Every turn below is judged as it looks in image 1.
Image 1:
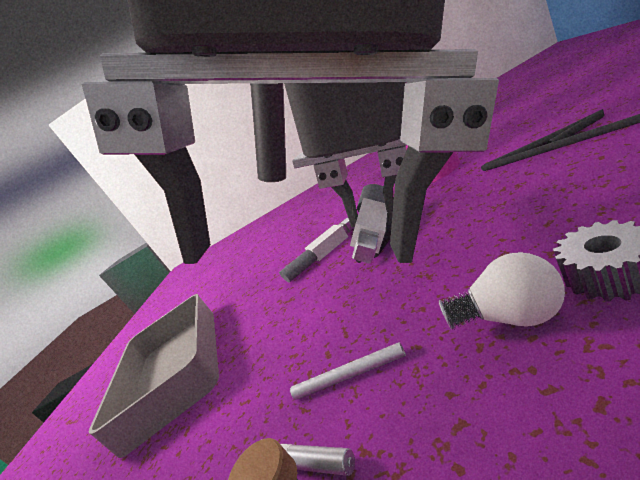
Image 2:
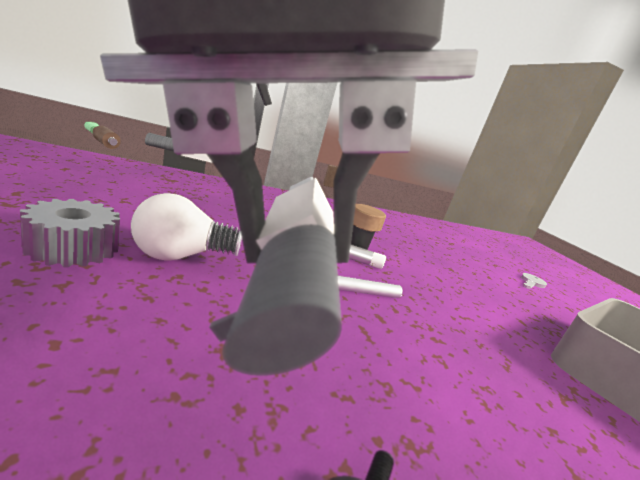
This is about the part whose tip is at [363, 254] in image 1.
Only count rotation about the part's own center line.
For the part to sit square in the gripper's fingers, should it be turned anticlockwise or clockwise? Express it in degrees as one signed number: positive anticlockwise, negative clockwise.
25
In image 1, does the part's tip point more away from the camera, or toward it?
toward
